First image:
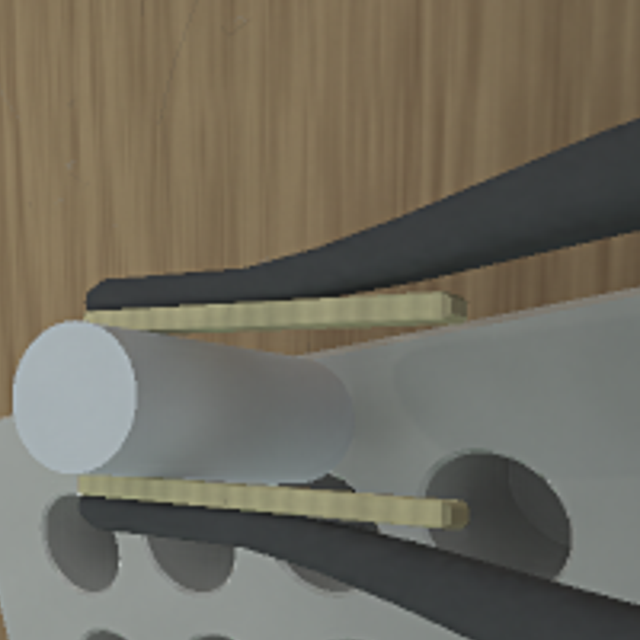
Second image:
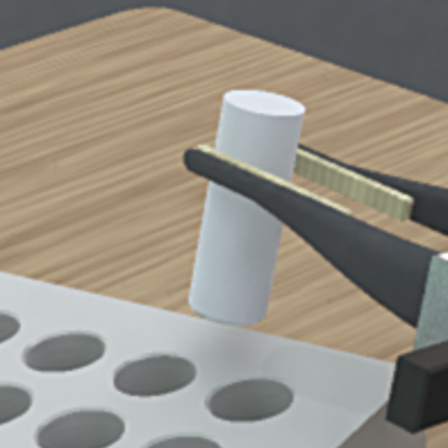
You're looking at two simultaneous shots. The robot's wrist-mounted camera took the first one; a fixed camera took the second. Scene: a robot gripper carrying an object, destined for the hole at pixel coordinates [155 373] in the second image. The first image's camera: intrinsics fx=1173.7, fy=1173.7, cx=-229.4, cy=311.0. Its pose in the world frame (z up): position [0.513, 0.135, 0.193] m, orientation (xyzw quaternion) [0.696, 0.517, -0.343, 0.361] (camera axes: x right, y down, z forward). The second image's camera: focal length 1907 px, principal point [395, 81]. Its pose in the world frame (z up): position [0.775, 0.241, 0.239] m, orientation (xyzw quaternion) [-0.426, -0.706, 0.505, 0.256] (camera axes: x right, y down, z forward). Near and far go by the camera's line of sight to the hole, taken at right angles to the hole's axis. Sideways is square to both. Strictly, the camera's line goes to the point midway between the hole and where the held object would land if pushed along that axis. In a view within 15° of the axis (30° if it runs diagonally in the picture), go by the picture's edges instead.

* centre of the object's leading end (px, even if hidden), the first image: [296, 420]
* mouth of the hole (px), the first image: [319, 531]
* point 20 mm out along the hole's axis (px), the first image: [211, 574]
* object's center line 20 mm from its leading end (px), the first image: [197, 410]
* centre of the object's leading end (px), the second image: [226, 311]
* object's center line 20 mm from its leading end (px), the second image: [244, 211]
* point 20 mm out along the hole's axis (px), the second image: [142, 276]
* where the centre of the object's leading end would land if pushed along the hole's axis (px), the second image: [230, 344]
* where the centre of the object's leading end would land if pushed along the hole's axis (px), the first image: [333, 408]
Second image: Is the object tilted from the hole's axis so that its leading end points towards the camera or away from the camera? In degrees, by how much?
4.3 degrees towards
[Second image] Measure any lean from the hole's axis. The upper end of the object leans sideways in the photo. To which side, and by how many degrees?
Right, 15.5°
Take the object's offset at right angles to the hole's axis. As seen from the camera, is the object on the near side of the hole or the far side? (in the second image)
far
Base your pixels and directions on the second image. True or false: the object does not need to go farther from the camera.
True
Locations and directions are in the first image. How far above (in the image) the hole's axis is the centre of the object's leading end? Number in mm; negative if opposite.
13.0
